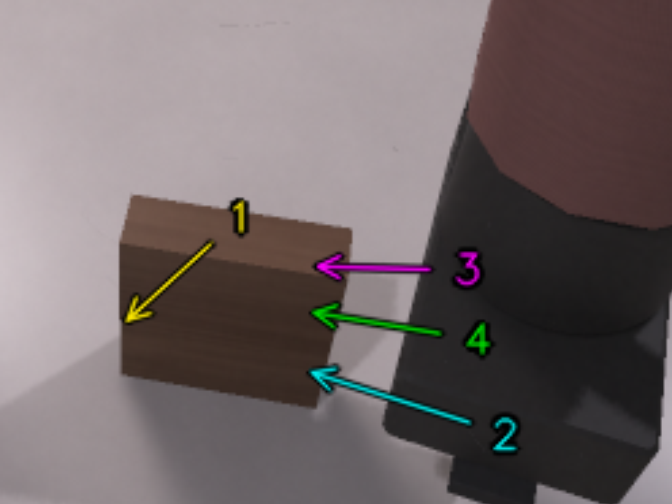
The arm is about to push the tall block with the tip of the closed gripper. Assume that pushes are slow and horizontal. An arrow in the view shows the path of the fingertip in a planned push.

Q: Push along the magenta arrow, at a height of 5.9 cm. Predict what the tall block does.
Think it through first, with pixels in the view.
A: The push goes from [429, 269] to [318, 266].
In the view, it goes mostly left.
The center of mass is at [228, 306]. Projected to the push's height, it's at [233, 263].
The push's line passes through the center of mass.
Pushing left, through the center of mass, slides it with almost no turn.
Answer: It slides along with almost no turn.
